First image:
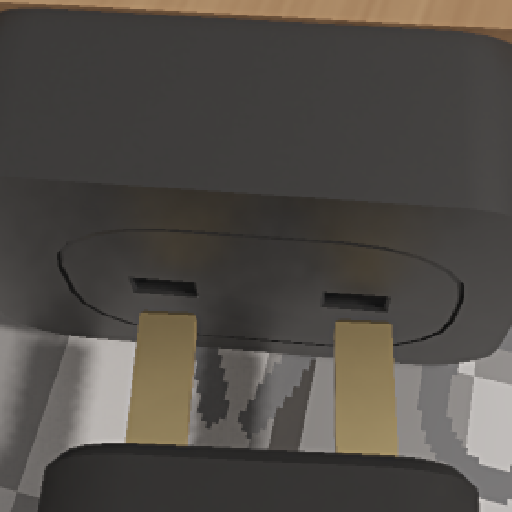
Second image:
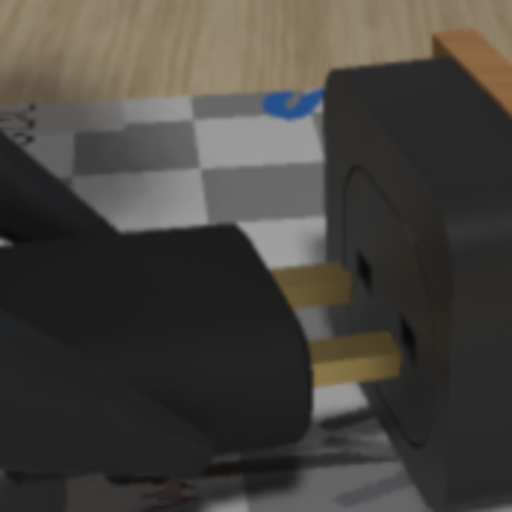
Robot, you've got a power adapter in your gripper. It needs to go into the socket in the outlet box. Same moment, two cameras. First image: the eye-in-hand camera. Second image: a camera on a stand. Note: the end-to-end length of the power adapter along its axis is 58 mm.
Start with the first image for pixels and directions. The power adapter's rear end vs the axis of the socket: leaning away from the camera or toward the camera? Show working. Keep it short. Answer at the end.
Tip at [265, 320]
10 mm back along its center line: [262, 412]
If it were straight, that would be at [258, 413]
The difference has a component of 1.4 px toward the camera
At about 2.11 px/mm, that's 1.4 / 2.11 = 0.7 mm
Its rear end leans asin(0.7 / 10) = 4° that way, so its tip points away from the camera
=> Toward
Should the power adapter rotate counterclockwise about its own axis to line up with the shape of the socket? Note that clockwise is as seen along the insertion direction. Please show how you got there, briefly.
Across its tip, its midline runs from [141, 315] to [389, 326]
Matched to the socket, that would run from [142, 316] to [390, 324]
So it's rolled about 2° clockwise
=> Yes
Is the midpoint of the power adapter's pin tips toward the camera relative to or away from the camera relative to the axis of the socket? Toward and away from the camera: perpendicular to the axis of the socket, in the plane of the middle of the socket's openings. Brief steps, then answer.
The first image: tip at [265, 320], socket at [258, 294]
The second image: tip at [371, 316], socket at [385, 304]
Let g be the gap along the axis, d the offset away from the first image's camera, and s the offset to the right in the first image
s ≈ 1.0 mm
In the first image it looks 2.7 mm out along the axis: 0.95 g + 0.31 d = 2.7
In the second image it looks 1.4 mm across the axis (down is positive): 0.84 d + 0.55 s = 1.4
Solving: g = 2.5 mm, d = 1.0 mm
=> Away
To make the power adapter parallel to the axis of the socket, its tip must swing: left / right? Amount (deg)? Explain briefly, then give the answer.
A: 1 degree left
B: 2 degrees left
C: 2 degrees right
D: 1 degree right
Tip at [265, 320]
10 mm back along its center line: [262, 412]
If it were straight, that would be at [258, 413]
The difference has a component of 3.8 px right
At about 9.27 px/mm, that's 3.8 / 9.27 = 0.4 mm
Its rear end leans asin(0.4 / 10) = 2° that way, so its tip points left
=> C
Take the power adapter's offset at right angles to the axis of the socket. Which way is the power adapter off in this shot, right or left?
It's off to the right.
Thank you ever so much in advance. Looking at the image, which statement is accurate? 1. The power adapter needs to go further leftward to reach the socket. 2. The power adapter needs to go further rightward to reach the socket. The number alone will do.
1
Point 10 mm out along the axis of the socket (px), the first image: [251, 386]
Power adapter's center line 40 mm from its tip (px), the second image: [110, 347]
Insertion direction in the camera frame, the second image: [0.95, -0.16, 0.27]
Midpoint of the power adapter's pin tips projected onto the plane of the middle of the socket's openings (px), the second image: [386, 313]
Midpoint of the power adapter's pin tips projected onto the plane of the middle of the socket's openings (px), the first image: [267, 298]
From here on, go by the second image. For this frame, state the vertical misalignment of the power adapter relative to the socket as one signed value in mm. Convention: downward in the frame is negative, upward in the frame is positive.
-1.4 mm
